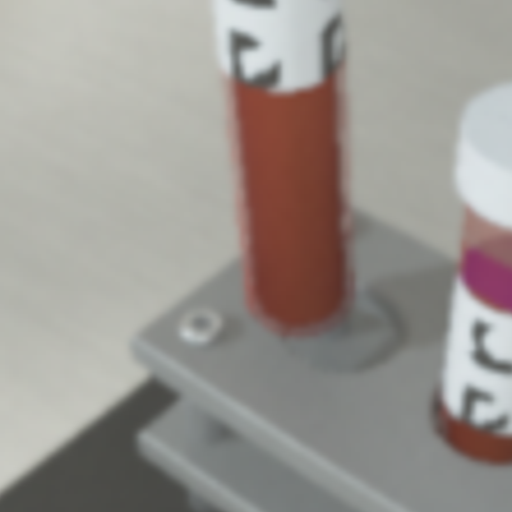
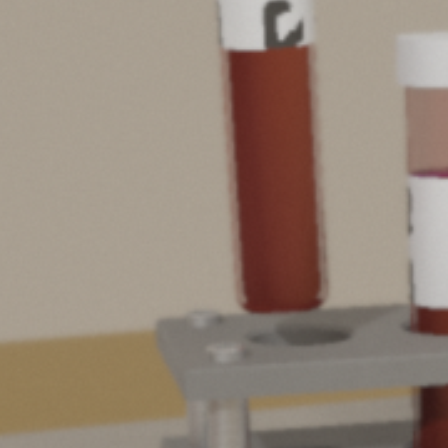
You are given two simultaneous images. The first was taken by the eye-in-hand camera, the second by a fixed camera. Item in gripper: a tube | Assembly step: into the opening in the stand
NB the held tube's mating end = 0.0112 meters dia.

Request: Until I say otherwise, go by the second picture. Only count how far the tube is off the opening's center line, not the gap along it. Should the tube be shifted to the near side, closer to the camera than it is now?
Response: No

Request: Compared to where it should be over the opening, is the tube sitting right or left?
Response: left

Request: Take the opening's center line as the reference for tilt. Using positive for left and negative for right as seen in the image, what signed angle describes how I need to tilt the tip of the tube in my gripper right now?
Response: 2°

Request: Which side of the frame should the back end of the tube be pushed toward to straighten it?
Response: Right

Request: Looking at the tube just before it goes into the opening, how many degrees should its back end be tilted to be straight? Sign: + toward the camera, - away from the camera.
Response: -4°

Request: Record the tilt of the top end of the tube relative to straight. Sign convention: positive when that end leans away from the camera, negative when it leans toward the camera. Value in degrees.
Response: -4°
